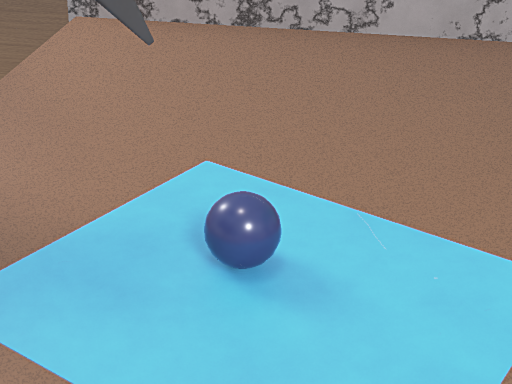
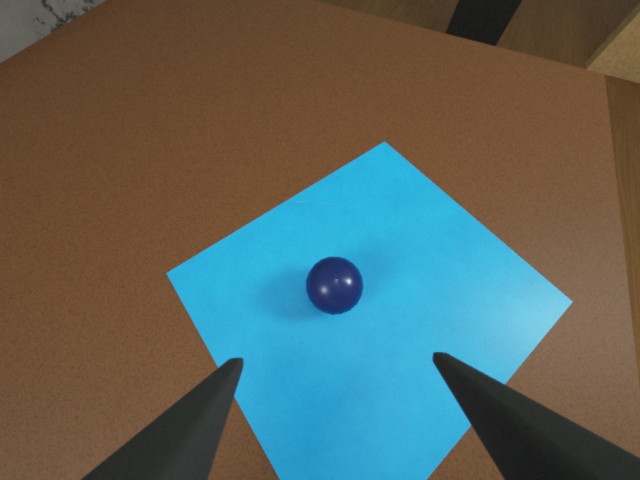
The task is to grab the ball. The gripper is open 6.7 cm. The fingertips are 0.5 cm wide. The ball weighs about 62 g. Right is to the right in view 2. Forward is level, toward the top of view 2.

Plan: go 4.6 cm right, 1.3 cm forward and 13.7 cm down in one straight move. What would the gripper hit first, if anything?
Nothing
